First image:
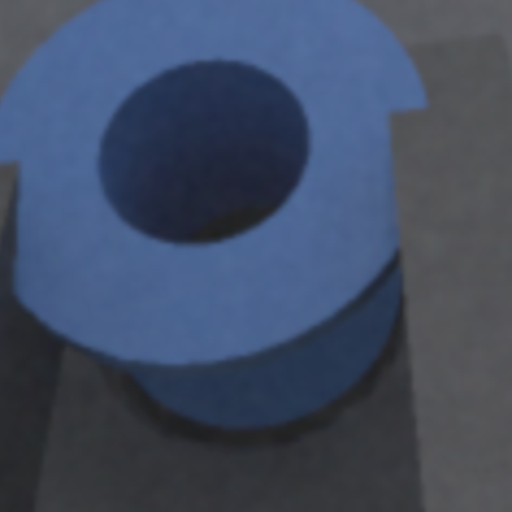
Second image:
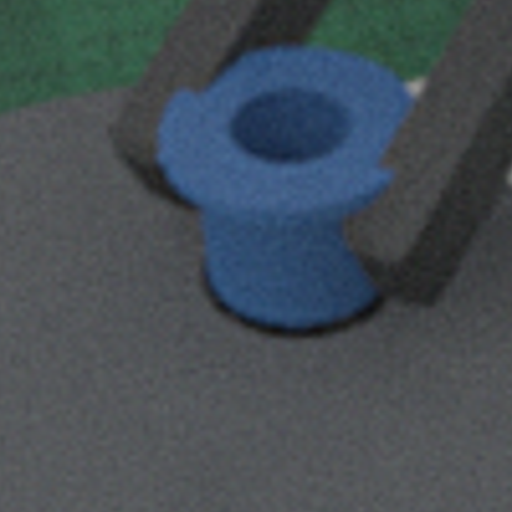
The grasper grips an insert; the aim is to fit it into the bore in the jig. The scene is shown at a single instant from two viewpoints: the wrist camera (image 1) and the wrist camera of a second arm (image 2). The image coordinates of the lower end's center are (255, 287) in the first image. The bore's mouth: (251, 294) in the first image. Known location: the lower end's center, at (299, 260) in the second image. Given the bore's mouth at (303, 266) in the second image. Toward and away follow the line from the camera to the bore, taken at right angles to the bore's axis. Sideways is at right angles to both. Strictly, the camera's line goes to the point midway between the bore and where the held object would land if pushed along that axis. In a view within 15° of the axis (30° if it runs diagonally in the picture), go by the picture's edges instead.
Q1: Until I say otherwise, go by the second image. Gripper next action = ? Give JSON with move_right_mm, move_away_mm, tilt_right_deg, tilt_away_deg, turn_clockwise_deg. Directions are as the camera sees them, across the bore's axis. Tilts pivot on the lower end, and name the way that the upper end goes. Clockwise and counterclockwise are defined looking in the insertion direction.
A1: {"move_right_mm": 0.4, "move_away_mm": -0.2, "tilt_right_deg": 0, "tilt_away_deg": 0, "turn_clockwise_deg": 0}
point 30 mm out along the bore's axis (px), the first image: (170, 76)
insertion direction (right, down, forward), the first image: [0.07, 0.57, 0.82]
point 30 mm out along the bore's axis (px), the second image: (289, 62)
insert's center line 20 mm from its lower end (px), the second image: (290, 127)
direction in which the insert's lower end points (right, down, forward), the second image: [0.02, 0.72, 0.69]
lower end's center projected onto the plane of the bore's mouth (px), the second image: (299, 266)
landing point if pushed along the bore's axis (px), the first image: (257, 292)
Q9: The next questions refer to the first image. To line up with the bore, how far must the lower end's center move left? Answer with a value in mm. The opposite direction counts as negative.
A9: 0
